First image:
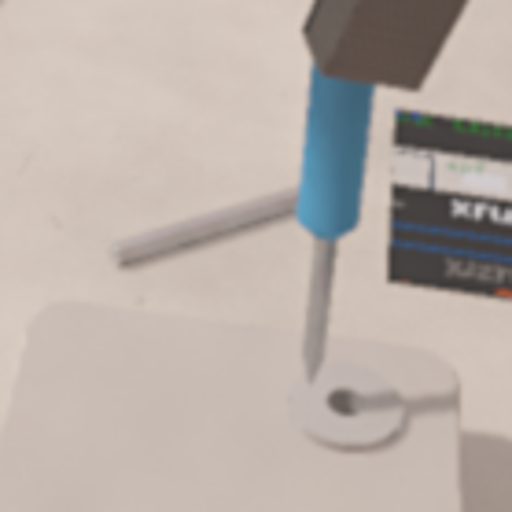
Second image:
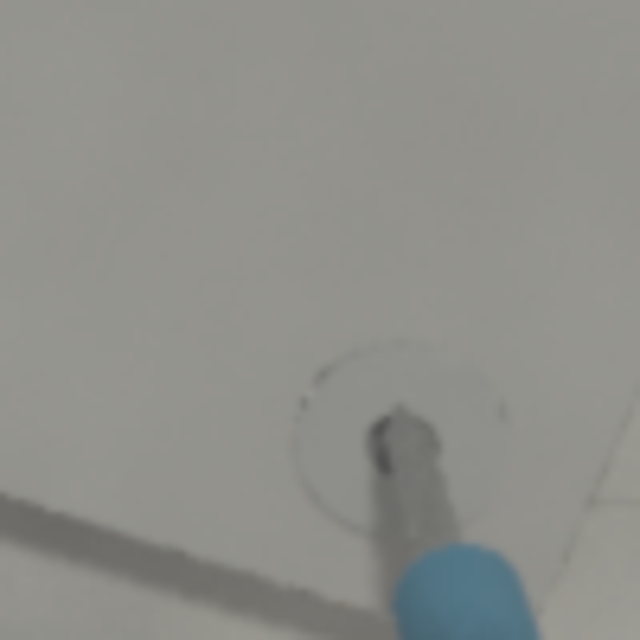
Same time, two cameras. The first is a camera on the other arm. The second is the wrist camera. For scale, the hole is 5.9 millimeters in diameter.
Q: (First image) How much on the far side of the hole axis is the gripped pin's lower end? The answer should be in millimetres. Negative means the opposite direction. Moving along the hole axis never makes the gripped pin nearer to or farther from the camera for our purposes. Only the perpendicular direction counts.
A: -2.6

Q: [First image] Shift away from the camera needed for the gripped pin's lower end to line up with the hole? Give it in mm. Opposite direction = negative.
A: 2.6

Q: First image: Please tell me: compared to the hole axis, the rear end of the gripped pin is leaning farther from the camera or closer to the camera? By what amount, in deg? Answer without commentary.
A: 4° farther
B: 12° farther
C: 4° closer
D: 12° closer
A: B

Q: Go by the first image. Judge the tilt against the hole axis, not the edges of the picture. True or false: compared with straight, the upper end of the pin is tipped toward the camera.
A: False

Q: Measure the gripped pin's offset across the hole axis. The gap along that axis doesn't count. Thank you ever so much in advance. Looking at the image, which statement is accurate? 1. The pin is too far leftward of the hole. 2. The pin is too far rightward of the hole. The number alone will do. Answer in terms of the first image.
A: 1

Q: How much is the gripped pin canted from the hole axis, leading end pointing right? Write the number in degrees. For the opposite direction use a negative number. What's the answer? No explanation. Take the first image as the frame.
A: 4

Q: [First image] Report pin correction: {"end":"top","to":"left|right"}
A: {"end":"top","to":"right"}
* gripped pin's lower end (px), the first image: [310, 384]
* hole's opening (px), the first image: [346, 402]
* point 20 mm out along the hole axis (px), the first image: [367, 303]
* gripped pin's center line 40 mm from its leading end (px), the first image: [337, 132]
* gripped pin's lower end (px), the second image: [396, 404]
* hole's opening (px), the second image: [401, 446]
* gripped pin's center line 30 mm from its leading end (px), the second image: [465, 626]
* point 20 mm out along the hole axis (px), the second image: [380, 581]
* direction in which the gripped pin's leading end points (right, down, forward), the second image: [-0.22, -0.54, 0.82]
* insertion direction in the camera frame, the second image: [0.01, -0.53, 0.85]
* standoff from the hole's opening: 4.6 mm
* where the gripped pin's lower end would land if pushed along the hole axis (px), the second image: [401, 376]
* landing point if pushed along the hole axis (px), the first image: [305, 406]
